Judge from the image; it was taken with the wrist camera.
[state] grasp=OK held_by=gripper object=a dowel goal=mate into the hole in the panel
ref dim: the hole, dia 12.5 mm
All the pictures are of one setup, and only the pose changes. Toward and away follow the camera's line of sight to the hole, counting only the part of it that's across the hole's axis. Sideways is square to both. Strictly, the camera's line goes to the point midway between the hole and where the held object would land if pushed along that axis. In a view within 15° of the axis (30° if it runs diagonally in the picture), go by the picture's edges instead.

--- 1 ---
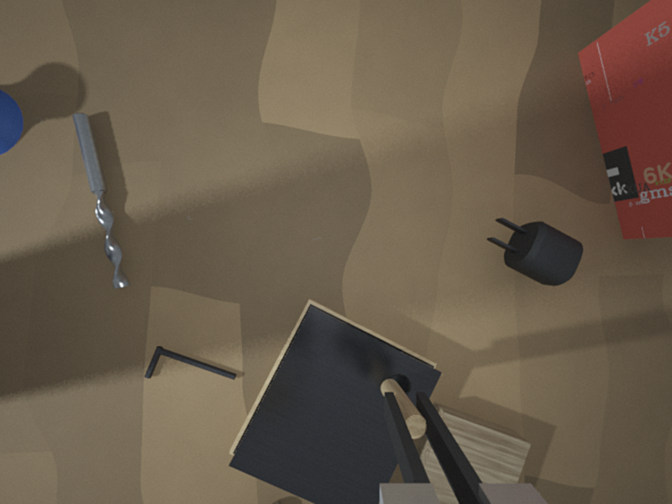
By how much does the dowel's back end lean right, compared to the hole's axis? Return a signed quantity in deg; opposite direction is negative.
-1
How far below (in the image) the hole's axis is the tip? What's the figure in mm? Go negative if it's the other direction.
0
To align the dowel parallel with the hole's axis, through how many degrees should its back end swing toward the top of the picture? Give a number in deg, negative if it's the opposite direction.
-1
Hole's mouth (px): (398, 386)
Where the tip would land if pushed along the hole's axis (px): (389, 387)

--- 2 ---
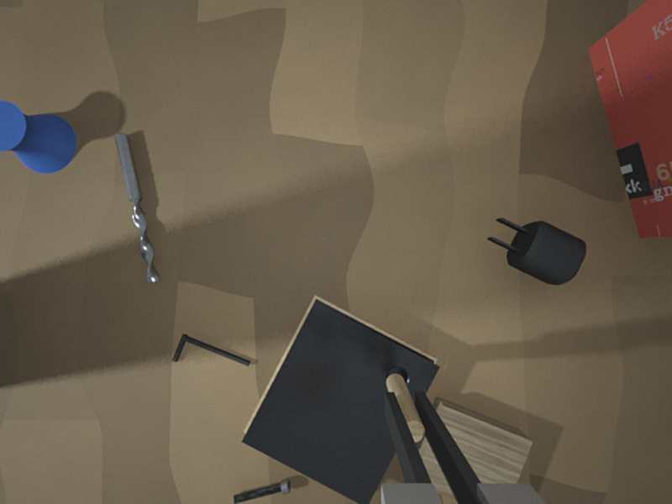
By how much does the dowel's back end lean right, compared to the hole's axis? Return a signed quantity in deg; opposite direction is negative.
-3
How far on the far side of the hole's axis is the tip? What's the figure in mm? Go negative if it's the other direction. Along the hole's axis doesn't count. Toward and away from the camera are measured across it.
-4
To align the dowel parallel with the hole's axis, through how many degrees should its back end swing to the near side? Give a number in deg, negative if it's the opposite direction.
6
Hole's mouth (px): (397, 378)
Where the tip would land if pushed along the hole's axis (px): (391, 374)

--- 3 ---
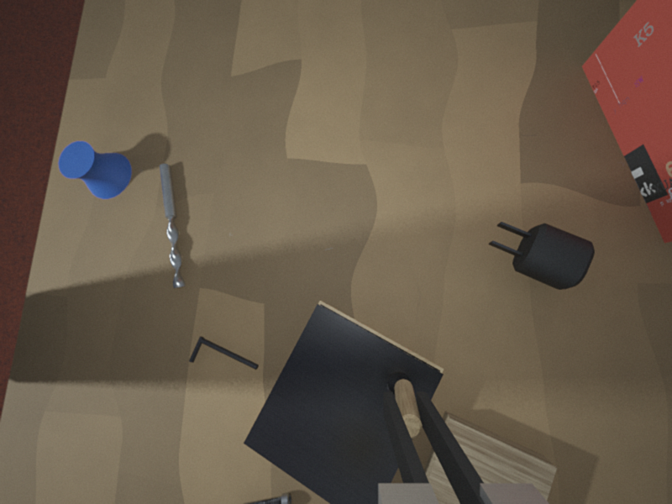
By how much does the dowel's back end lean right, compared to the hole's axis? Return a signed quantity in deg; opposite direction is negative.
0
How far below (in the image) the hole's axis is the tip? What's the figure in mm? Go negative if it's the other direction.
0
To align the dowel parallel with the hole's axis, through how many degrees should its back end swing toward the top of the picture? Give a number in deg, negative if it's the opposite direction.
7
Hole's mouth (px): (398, 384)
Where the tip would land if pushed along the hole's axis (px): (402, 384)

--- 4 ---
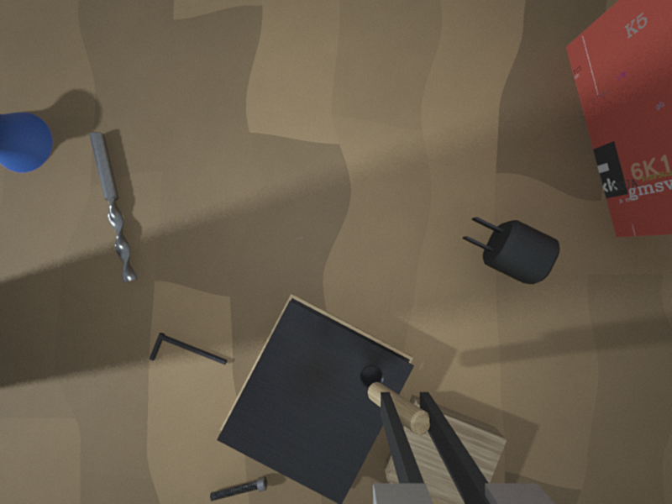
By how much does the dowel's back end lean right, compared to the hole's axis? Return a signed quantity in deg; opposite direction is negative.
20
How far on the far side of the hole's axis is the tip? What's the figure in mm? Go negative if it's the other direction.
2
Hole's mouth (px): (371, 377)
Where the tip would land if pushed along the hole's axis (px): (372, 381)
